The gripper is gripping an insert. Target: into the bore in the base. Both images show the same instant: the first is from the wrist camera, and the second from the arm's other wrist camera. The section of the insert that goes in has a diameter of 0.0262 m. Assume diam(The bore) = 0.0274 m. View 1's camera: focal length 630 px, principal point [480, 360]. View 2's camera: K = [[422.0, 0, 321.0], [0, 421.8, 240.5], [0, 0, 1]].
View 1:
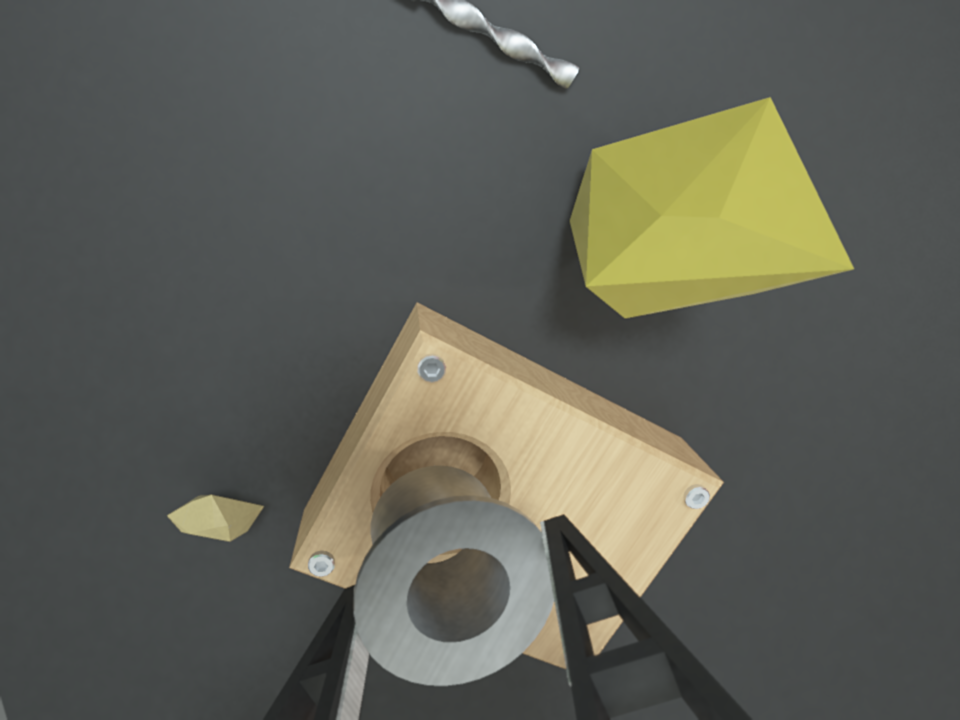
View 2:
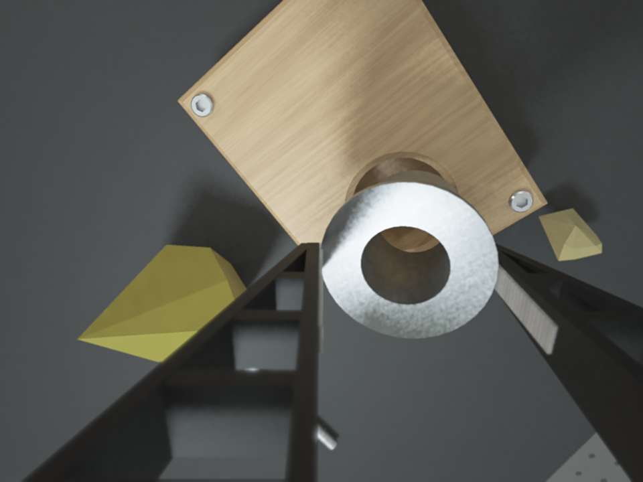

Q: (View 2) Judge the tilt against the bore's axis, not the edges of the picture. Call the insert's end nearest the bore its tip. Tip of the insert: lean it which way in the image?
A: Left

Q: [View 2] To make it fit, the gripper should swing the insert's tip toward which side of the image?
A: Left

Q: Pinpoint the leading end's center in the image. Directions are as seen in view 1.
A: [433, 523]

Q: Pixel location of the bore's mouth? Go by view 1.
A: [441, 495]

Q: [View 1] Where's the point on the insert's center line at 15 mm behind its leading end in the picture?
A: [447, 562]

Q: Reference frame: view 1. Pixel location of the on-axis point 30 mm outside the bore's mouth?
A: [452, 584]

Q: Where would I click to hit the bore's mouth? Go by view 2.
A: [401, 208]

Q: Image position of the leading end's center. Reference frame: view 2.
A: [412, 220]

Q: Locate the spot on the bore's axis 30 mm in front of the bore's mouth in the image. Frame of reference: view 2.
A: [409, 253]

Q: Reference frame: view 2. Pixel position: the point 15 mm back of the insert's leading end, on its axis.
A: [408, 244]

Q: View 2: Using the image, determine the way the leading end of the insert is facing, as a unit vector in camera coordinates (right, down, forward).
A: [0.26, -0.41, 0.87]

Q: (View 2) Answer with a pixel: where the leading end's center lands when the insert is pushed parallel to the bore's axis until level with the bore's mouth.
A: [410, 208]

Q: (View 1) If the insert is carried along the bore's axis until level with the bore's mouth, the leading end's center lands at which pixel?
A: [431, 500]

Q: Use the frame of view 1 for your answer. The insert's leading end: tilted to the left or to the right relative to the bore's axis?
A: Left

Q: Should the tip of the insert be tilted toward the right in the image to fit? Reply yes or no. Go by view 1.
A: yes
